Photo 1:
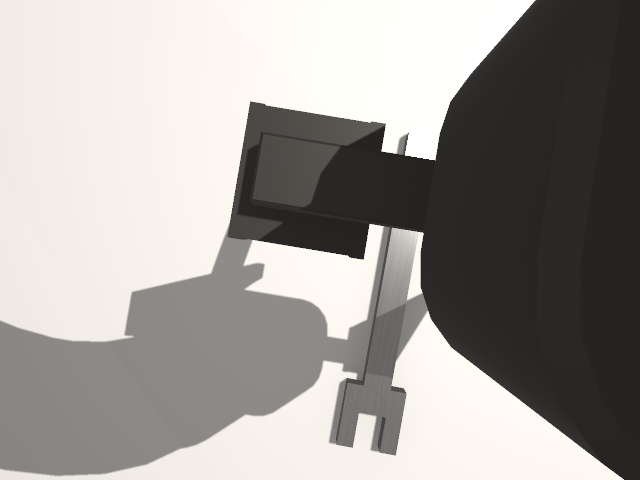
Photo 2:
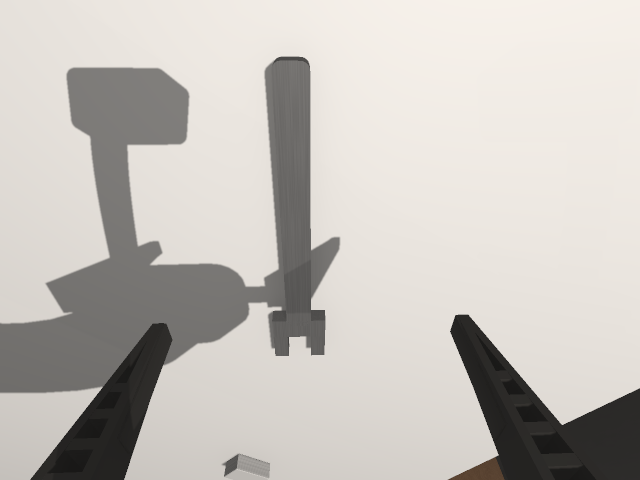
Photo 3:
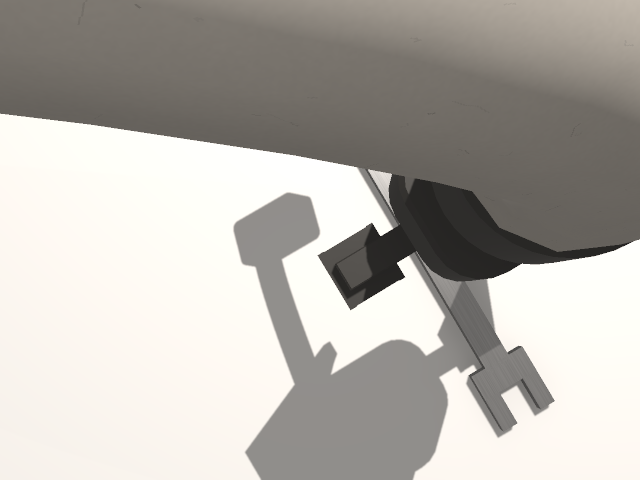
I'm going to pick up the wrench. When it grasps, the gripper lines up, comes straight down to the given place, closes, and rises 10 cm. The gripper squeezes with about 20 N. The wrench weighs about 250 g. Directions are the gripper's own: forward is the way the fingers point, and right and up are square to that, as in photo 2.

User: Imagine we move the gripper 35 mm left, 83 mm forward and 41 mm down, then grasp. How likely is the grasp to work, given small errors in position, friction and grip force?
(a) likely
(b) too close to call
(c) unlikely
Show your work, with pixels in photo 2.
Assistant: Open fingertips: (169, 265) and (330, 262)
Their height above the table: 5 mm
Way in: clear.
The fingers overlap it by 4 mm from their tips.
Width at the pads: 15 mm
Once gripped, the pads press on it head-on.
Weight: about 250 g
Center of mass: (297, 256), 4 mm horizontally from the middle of where it's gripped
The pads can hold that.
Answer: a

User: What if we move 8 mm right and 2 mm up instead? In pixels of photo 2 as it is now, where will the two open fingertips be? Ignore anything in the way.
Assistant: (193, 327) and (477, 319)

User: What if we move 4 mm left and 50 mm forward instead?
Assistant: (195, 241) and (405, 236)
